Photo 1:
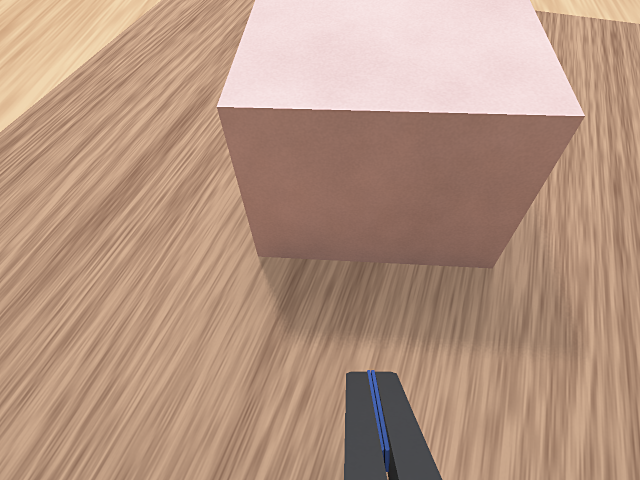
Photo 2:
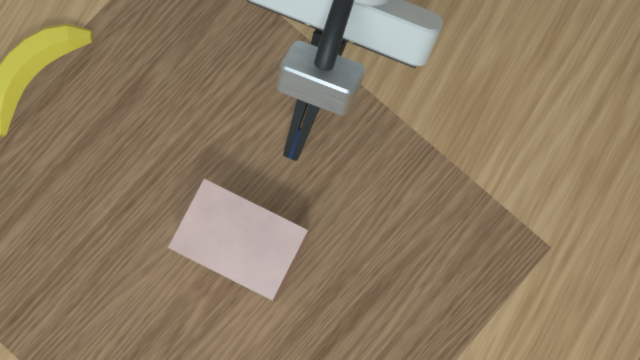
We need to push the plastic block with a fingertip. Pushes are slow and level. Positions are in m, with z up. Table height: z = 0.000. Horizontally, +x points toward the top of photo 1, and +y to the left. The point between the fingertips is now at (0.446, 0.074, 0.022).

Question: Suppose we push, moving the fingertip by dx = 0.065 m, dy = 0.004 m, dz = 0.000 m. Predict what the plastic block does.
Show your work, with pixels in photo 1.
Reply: The push goes from (370, 379) to (345, 193).
In photo 1, it goes mostly up.
The center of mass is at (380, 140). Projected to the push's height, it's at (377, 164).
The push's line passes left of the center of mass.
Pushing up, left of the center of mass, turns it clockwise.
Answer: It slides, and turns clockwise by about 10° (seen from above).
